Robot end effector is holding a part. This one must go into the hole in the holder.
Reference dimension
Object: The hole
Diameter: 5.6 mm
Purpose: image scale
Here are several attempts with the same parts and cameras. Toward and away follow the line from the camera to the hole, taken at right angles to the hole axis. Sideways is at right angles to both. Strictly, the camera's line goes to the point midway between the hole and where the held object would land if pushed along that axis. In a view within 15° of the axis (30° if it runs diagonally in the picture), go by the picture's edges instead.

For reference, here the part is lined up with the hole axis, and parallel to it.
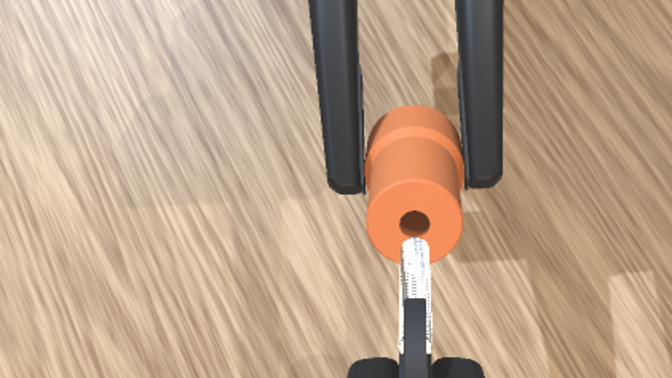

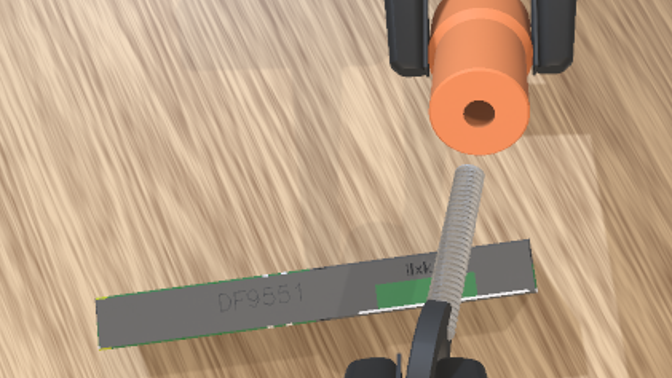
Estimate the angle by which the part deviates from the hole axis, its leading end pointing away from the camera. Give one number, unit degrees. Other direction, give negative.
-18
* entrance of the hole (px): (479, 114)

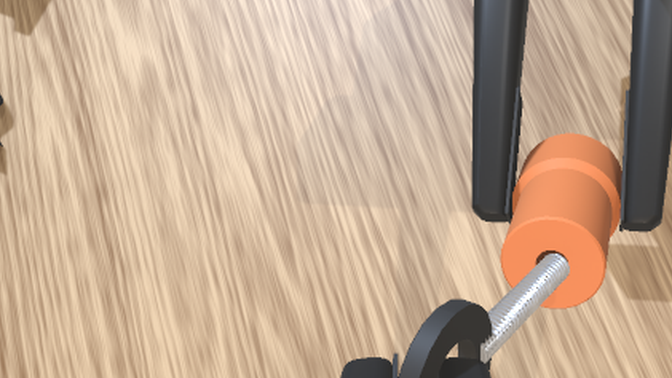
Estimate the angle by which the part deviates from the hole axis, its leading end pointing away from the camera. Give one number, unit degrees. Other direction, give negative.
-2
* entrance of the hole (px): (552, 264)

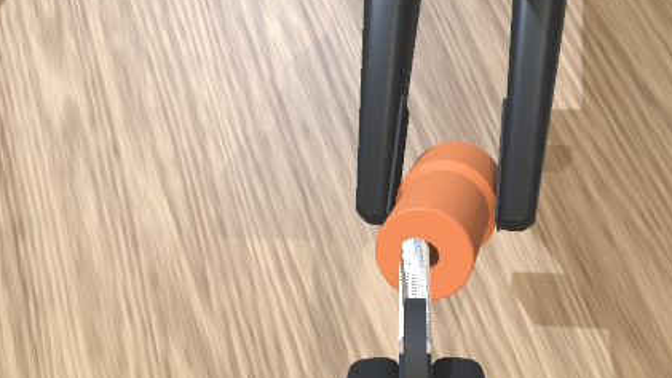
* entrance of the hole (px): (423, 255)

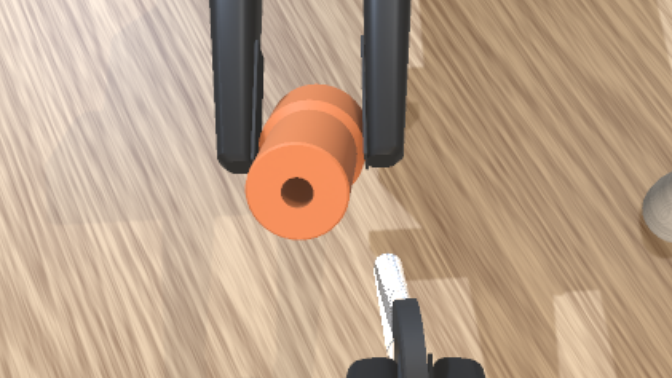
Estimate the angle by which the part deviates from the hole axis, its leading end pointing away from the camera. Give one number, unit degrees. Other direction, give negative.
1
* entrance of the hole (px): (297, 192)

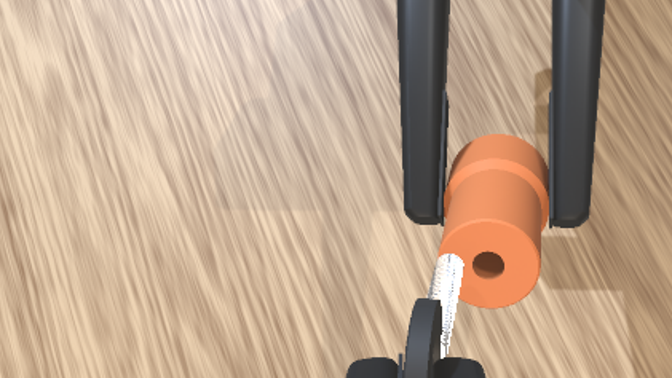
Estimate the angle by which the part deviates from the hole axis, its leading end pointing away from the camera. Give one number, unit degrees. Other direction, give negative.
5
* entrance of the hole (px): (488, 265)

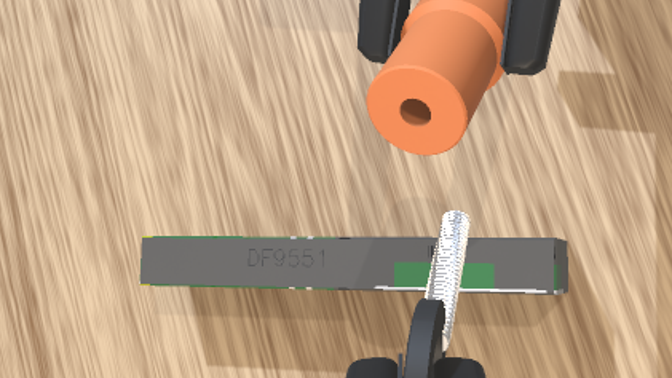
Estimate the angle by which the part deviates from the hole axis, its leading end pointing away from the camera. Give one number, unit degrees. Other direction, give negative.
6
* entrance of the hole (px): (415, 112)

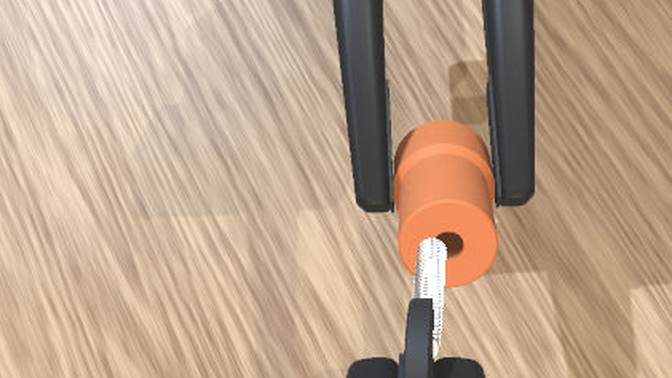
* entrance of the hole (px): (448, 245)
